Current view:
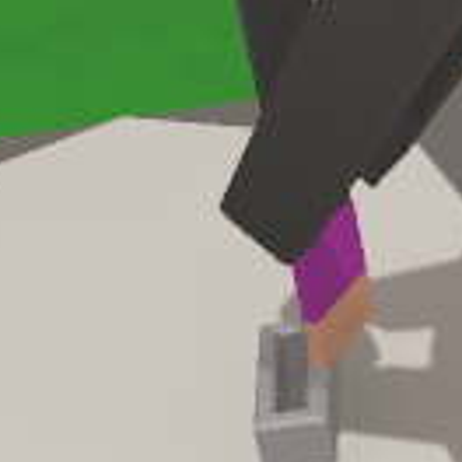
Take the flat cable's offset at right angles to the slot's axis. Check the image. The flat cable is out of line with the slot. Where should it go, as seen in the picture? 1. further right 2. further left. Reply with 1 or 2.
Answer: 2
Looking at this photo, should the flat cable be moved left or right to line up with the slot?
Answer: It should be moved left.
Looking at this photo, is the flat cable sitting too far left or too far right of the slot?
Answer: It's sitting too far right.
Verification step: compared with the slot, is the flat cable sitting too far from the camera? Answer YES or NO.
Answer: YES
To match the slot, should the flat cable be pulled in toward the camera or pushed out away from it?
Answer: Pulled in
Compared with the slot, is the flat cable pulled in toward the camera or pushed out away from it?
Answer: Pushed out
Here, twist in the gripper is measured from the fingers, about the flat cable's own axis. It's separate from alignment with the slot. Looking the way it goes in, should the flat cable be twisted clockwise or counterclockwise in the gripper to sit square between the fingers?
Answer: It should be twisted clockwise in the gripper.
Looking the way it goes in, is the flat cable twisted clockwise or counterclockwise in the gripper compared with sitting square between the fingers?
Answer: It's twisted counterclockwise in the gripper.
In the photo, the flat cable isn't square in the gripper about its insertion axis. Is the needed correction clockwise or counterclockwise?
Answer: Clockwise
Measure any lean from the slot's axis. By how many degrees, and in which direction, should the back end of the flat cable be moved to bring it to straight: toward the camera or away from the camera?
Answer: 8°, toward the camera
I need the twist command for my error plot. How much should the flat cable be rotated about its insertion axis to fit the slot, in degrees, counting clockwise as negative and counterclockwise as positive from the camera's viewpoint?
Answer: 25°
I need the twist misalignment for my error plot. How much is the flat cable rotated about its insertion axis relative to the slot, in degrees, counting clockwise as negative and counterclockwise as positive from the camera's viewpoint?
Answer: -25°
